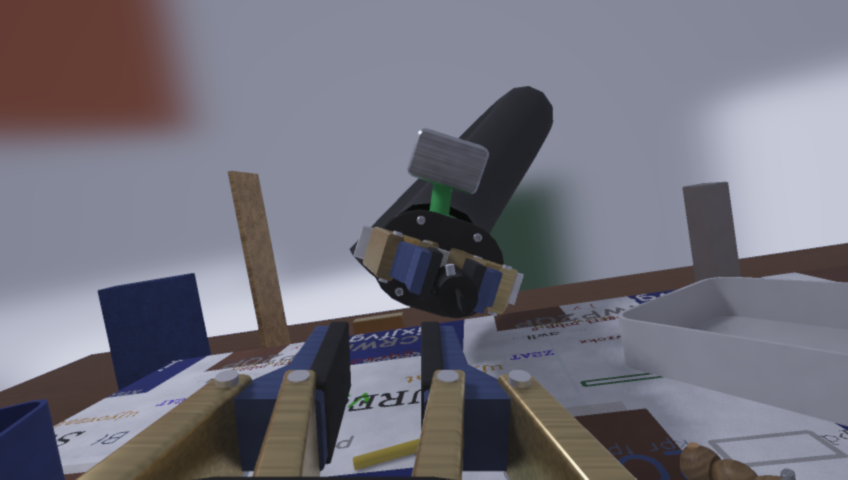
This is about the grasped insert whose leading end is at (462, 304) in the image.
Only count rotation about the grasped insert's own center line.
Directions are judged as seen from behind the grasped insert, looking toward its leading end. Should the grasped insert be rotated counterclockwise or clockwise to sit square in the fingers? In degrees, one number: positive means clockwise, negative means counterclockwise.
-27
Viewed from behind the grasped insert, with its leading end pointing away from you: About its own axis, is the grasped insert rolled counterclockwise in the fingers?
no
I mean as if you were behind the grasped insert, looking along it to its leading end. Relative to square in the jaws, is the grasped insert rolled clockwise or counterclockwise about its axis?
clockwise
